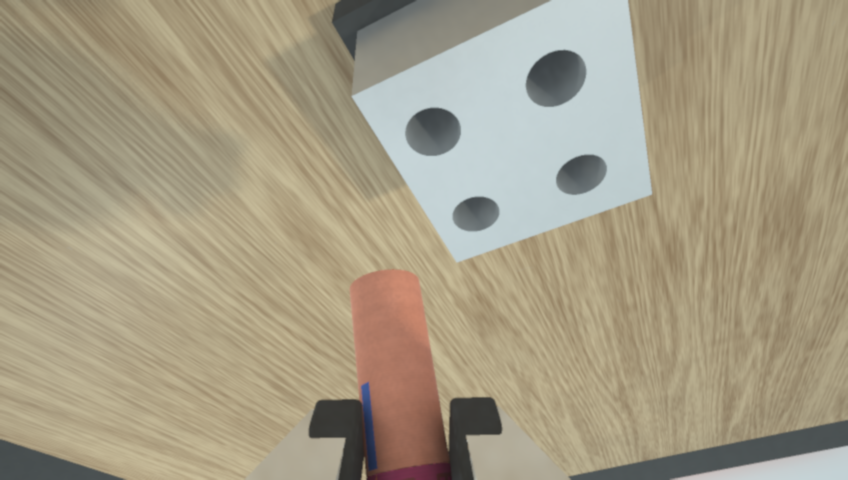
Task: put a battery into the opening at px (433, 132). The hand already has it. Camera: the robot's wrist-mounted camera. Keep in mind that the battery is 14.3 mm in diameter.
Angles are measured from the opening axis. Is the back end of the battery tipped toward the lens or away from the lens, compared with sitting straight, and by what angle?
Away from the lens, 15°
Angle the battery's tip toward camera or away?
away
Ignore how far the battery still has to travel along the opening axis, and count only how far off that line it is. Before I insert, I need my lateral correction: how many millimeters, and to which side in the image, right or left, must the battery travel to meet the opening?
13.7 mm, right
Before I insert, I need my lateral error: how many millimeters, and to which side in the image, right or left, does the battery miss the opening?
13.7 mm, left
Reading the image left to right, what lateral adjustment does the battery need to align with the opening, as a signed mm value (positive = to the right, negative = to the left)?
+13.7 mm
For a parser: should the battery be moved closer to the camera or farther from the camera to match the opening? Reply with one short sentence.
It should be moved closer to the camera.
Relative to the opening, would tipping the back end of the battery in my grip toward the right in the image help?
No
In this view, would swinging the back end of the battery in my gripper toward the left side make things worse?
No
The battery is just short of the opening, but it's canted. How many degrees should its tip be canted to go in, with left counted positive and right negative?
-5°
